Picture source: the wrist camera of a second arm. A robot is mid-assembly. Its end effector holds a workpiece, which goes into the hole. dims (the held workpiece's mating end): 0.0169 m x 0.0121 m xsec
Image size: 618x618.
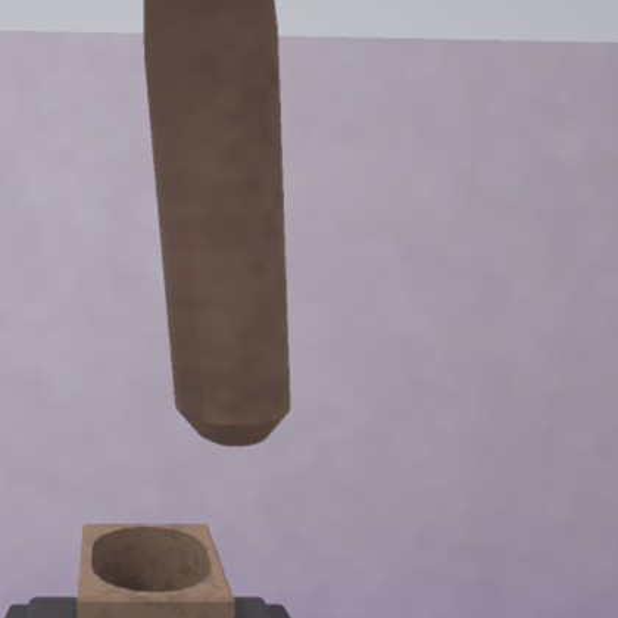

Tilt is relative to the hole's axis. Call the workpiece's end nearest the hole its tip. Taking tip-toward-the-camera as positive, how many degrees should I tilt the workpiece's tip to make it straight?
5 degrees
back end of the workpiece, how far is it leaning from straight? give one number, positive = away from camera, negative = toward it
-5°
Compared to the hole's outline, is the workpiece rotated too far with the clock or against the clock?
against
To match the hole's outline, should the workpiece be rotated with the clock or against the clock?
with
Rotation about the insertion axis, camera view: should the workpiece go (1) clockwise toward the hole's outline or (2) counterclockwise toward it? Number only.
1
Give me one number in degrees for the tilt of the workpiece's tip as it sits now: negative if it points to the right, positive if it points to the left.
-6°
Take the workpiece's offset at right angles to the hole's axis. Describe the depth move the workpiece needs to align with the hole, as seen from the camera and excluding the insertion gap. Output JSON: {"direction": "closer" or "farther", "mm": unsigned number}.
{"direction": "closer", "mm": 8}
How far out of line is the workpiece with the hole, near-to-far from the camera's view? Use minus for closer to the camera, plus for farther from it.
+8 mm
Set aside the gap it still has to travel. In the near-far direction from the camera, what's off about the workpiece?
It's too far from the camera.
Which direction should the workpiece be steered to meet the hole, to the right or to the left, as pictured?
It should be steered to the left.
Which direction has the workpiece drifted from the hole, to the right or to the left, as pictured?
It has drifted to the right.
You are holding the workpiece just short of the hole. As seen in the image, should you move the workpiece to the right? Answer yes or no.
No
